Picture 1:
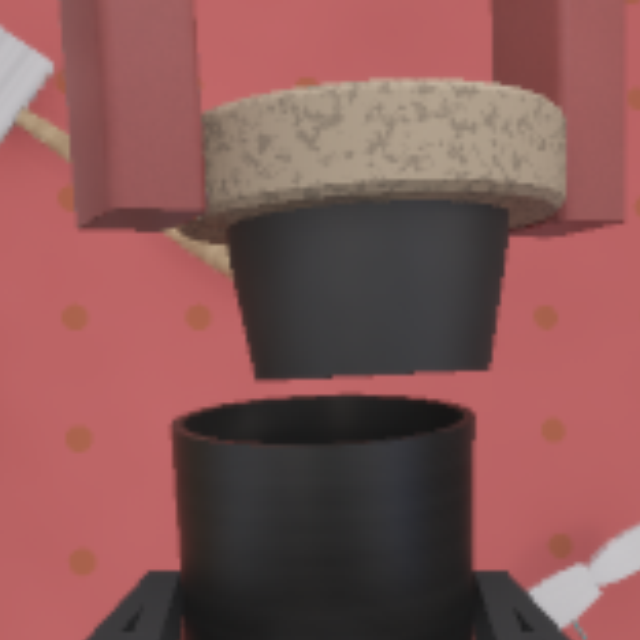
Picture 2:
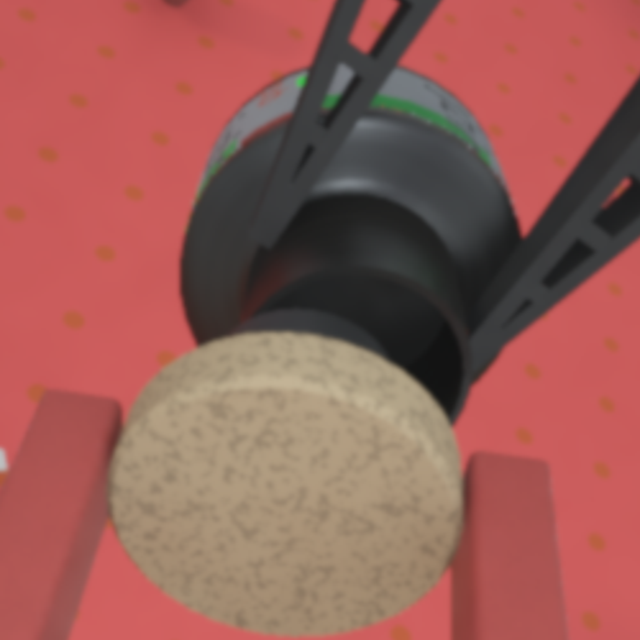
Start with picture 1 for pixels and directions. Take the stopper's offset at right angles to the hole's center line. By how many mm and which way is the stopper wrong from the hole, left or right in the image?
6.2 mm right

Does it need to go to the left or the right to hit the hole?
left

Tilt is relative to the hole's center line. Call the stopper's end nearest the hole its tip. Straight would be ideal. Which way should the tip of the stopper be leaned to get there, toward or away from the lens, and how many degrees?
Away from the lens, 7.7°

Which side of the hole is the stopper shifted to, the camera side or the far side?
The far side, 4.3 mm.

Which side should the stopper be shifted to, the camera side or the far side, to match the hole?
The camera side, 4.3 mm.
